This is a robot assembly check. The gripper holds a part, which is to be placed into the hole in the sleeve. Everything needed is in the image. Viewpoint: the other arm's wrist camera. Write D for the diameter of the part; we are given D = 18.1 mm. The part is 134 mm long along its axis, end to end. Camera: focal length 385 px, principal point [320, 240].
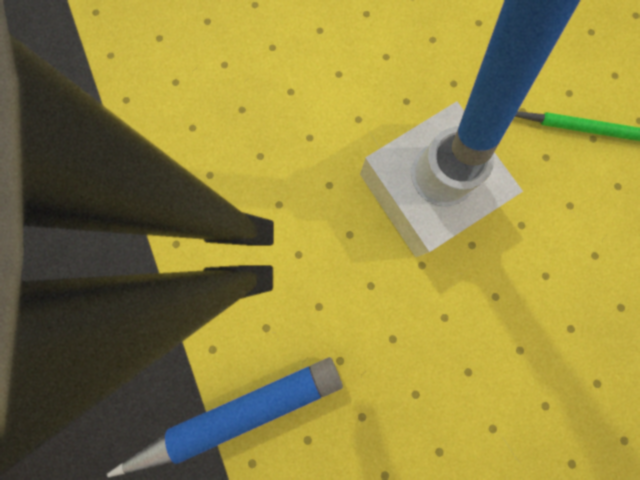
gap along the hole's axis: 10 mm
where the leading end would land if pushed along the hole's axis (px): [464, 156]
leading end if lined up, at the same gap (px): [469, 149]
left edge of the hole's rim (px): [437, 157]
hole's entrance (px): [461, 157]

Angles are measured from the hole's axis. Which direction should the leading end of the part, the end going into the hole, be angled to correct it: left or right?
left
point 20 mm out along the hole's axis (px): [479, 140]
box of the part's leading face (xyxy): [453, 133, 491, 164]

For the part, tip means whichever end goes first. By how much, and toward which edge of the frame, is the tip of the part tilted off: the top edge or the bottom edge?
10.3° toward the bottom edge

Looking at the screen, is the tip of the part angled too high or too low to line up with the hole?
Too low
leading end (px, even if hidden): [472, 148]
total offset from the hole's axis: 1 mm
